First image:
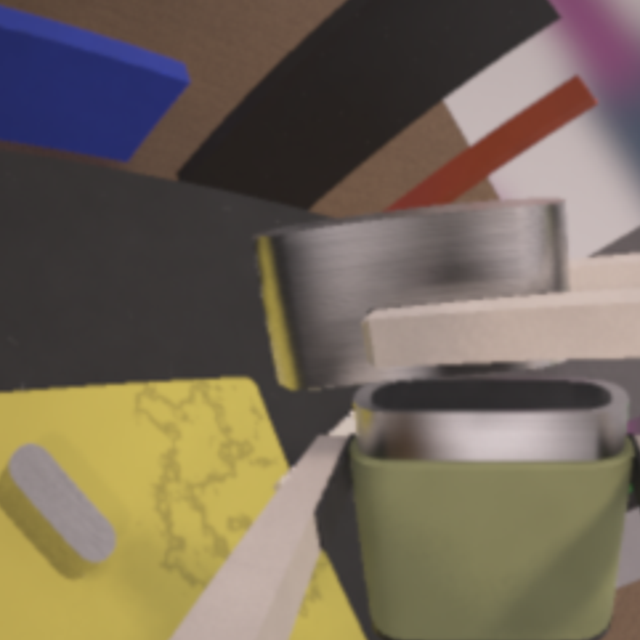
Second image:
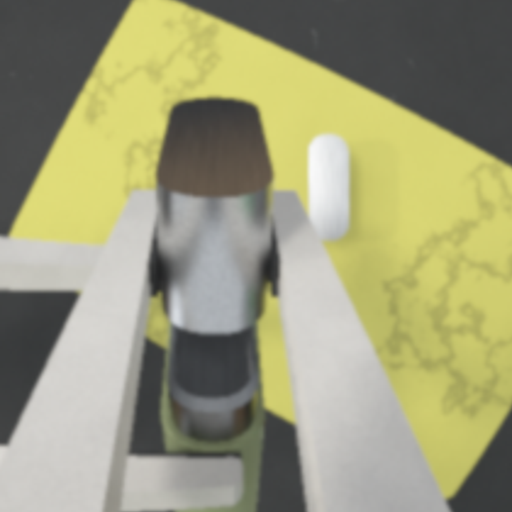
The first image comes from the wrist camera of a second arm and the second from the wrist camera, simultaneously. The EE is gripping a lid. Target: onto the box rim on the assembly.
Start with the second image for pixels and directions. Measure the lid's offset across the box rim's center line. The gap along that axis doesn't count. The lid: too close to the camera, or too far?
Too far

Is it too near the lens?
No

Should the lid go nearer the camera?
Yes

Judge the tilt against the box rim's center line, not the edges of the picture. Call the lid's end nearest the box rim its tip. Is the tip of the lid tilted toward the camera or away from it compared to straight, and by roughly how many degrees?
Toward the camera, 4.7°

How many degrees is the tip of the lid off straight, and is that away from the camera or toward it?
4.7°, toward the camera
